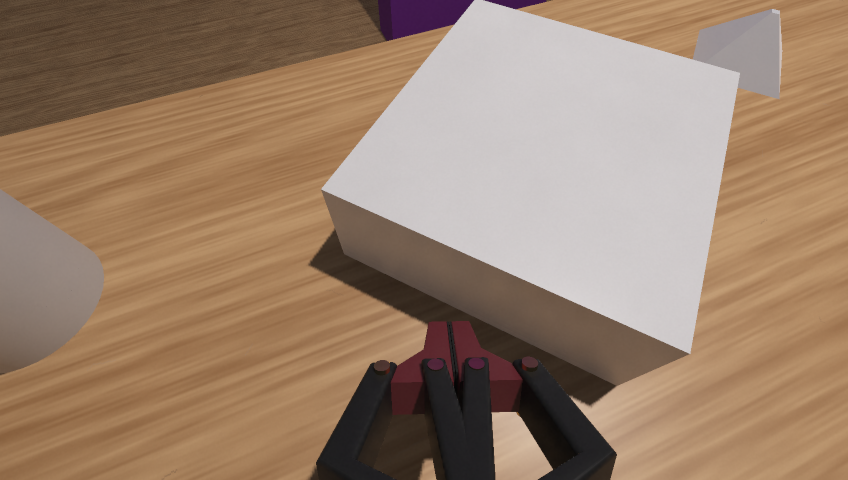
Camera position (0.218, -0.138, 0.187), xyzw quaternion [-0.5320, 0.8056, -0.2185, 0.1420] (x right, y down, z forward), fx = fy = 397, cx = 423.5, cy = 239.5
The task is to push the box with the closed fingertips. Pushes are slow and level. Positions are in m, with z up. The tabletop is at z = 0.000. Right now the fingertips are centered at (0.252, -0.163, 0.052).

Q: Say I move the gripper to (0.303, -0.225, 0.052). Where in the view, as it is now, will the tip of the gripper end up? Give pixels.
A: (528, 174)

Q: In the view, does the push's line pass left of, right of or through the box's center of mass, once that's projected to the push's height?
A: Through it

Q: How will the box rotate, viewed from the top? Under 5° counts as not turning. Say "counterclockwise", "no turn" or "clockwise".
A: no turn

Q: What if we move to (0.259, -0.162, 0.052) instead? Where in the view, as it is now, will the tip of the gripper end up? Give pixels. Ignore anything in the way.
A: (437, 317)
